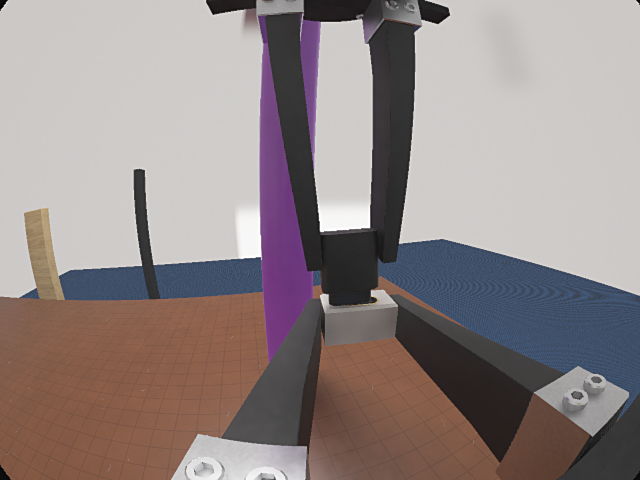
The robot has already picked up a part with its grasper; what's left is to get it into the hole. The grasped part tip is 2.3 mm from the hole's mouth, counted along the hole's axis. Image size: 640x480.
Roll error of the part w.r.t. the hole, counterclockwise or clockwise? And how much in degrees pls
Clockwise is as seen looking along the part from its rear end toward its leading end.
0°
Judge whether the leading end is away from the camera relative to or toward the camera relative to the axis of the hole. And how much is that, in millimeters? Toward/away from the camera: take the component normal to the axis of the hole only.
toward, 5 mm
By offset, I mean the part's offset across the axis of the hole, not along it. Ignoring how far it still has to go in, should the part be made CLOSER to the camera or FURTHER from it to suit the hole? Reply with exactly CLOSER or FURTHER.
FURTHER
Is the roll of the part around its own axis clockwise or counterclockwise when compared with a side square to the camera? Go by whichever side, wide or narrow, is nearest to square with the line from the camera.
counterclockwise
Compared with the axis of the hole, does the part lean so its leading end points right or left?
right
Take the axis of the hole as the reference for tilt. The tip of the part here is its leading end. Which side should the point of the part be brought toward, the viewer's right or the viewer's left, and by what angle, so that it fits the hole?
The viewer's left, 3°
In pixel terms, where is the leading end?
[349, 301]
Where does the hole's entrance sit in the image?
[357, 300]
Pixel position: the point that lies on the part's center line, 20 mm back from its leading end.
[348, 259]
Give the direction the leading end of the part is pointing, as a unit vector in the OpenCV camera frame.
[0.07, 0.98, 0.17]
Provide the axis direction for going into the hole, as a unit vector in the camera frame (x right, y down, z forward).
[0.01, 0.98, 0.18]
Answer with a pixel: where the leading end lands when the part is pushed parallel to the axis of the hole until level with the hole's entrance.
[349, 305]
